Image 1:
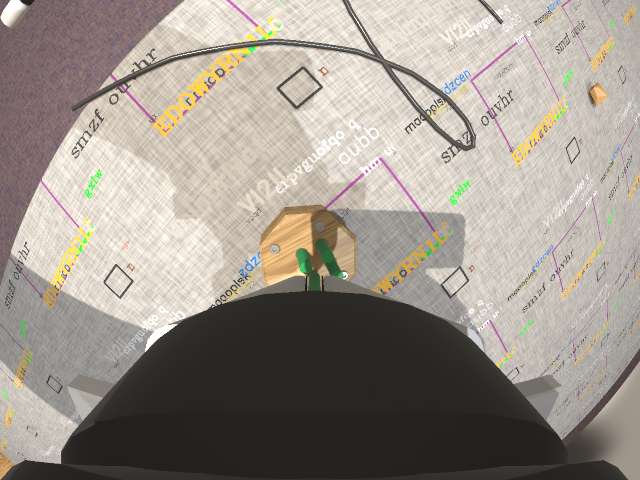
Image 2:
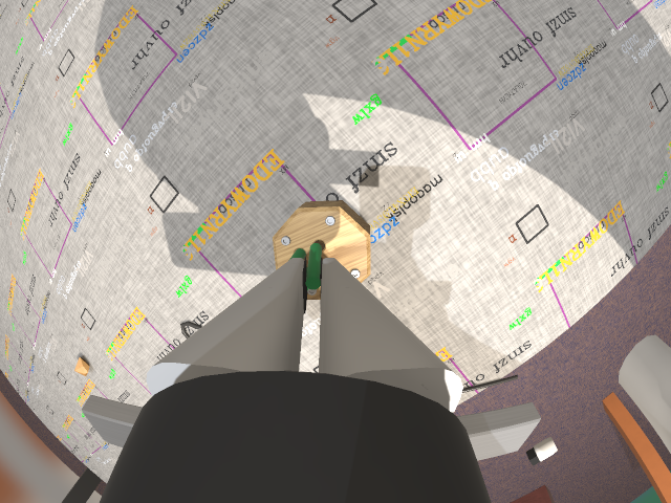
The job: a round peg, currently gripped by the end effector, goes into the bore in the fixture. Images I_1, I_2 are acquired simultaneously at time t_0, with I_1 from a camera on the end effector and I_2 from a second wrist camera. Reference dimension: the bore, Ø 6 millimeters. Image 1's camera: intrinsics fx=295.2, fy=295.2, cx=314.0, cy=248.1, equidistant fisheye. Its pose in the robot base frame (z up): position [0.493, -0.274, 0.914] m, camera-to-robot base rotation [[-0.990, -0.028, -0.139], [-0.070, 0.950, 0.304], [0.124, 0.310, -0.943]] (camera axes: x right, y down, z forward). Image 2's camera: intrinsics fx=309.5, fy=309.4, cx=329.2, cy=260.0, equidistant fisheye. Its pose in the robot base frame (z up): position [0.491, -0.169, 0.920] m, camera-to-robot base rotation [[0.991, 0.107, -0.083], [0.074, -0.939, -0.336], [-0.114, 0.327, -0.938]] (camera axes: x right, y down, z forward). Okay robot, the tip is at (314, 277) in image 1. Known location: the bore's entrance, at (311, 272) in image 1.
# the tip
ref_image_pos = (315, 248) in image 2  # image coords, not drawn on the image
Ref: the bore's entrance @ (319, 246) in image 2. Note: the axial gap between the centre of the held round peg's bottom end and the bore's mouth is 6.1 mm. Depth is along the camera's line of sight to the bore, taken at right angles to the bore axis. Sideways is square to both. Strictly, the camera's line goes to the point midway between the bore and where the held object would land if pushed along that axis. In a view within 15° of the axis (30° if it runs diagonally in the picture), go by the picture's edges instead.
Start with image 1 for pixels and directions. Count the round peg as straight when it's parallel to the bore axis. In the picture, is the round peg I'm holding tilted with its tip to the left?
No
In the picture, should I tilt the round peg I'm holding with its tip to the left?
Yes
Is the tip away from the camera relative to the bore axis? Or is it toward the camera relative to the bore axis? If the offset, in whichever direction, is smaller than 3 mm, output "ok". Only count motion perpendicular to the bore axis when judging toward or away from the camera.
ok
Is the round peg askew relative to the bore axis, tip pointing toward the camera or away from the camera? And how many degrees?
Away, 8.1°
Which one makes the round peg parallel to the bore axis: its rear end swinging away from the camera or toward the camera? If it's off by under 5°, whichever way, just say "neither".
Away
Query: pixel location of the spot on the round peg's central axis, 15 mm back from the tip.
(314, 287)
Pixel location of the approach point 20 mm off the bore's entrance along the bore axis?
(316, 288)
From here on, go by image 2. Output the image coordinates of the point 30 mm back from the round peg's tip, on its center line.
(313, 278)
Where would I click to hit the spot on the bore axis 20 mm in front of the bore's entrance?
(312, 258)
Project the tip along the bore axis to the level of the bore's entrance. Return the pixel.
(317, 244)
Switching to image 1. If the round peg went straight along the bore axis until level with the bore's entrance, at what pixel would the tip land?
(313, 272)
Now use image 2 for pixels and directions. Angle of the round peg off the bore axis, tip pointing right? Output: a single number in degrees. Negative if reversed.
-9.2
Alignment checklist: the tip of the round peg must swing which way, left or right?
right
